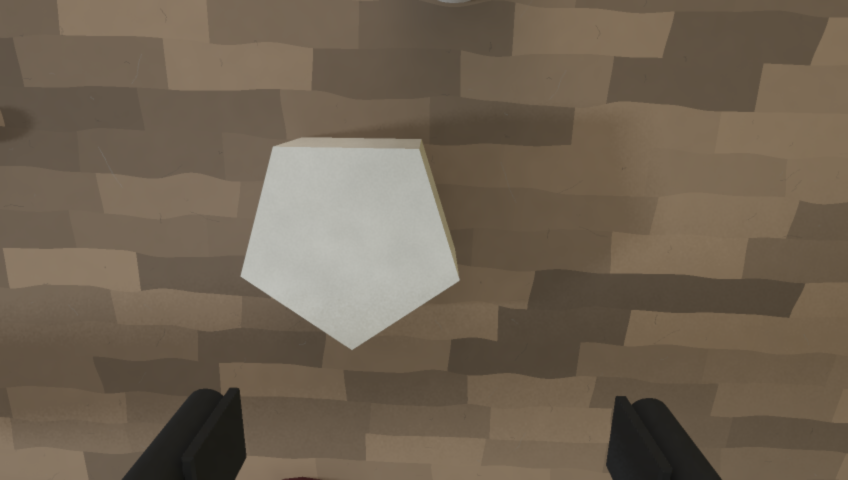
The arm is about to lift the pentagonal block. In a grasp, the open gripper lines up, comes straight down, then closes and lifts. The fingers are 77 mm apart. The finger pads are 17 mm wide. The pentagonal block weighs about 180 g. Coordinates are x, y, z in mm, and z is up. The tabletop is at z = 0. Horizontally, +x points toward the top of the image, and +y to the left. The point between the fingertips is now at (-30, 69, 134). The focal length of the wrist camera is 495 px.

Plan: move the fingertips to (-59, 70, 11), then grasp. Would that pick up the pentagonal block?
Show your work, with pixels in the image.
Open fingertips: (342, 308) and (508, 311)
Their height above the table: 11 mm
Way in: a finger hits the pentagonal block at (327, 320).
Answer: No

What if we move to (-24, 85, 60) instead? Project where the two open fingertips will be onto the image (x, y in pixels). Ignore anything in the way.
(271, 274) and (490, 278)
